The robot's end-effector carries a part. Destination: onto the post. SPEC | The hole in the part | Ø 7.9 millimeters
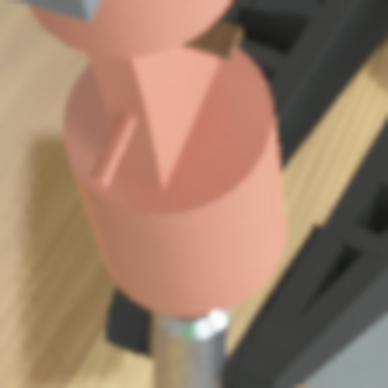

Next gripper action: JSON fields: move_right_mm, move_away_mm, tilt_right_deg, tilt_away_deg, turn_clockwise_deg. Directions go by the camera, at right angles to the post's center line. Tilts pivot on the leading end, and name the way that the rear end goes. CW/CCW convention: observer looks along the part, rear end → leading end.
{"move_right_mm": 0.0, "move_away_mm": -0.1, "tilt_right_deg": 6, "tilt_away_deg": 6, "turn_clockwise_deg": 0}
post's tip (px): (191, 298)
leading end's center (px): (192, 231)
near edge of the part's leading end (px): (191, 317)
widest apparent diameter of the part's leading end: 187 px
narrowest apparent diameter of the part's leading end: 168 px
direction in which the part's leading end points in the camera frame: [0.10, 0.41, 0.91]
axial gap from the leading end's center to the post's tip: 12 mm
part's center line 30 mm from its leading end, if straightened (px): (199, 27)
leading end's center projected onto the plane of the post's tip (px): (190, 298)
